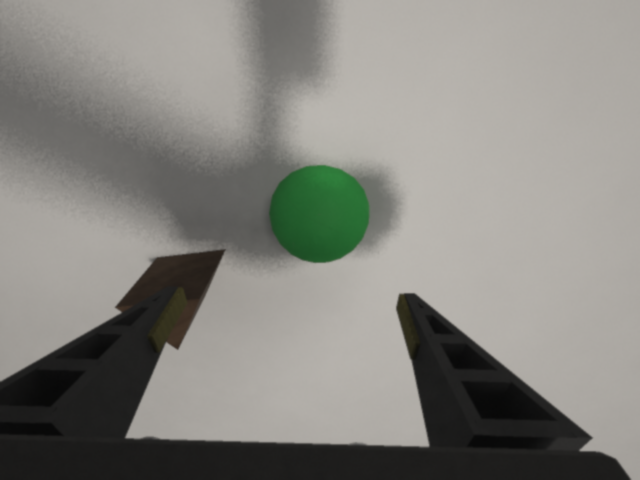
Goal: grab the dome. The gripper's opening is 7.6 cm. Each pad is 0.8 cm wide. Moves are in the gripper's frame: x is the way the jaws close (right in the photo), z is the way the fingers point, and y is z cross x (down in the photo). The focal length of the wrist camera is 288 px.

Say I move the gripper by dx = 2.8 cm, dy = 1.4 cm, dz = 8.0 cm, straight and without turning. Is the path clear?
No
